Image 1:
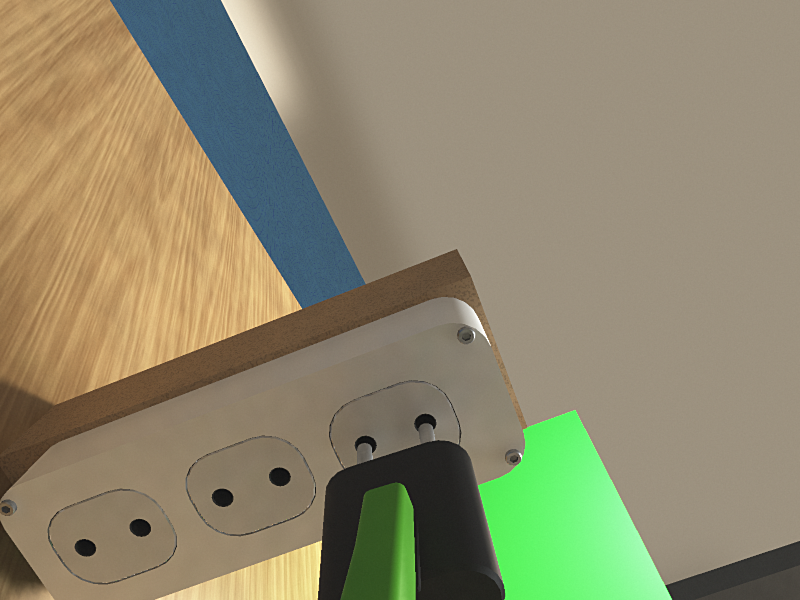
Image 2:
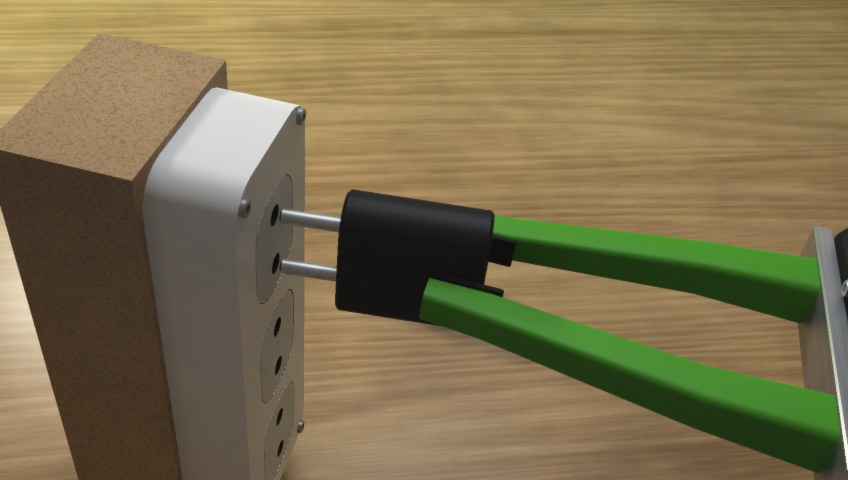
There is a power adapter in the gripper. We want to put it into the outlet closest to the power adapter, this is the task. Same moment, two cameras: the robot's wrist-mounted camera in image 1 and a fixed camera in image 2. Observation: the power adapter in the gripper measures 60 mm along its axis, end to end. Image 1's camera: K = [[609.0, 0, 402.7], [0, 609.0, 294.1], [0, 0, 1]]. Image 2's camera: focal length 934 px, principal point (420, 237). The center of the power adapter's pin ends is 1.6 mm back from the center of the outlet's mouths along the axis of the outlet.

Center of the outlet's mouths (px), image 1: (395, 434)
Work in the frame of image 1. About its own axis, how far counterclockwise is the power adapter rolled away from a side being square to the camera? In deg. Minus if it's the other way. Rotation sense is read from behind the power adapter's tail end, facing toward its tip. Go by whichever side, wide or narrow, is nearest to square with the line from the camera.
15
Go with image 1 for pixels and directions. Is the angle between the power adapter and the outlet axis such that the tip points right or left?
Left
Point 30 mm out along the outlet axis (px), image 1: (397, 496)
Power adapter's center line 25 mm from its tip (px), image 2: (365, 254)
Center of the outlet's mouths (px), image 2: (275, 239)
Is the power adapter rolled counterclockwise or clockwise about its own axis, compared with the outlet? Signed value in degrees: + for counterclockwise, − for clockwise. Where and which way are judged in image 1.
-3
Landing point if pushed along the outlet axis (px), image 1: (394, 435)
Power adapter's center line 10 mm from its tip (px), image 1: (396, 460)
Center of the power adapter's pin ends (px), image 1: (394, 438)
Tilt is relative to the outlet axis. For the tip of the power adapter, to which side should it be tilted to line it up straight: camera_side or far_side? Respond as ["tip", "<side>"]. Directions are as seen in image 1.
["tip", "far_side"]
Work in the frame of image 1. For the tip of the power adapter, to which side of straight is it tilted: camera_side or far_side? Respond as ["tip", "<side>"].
["tip", "camera_side"]
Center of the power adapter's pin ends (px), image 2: (280, 241)
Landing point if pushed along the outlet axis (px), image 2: (275, 240)
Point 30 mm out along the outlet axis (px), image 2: (374, 263)
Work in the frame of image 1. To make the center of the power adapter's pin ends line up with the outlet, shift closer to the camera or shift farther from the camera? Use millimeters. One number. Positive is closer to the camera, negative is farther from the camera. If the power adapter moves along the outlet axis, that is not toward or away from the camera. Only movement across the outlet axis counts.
0.3
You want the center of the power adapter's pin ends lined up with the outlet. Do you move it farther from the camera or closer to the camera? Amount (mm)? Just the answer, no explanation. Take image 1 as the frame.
0.3 mm closer
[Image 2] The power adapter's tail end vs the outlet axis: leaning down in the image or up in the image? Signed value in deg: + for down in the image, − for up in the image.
-5
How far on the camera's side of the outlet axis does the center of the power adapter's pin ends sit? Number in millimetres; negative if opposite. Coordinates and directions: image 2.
-0.4
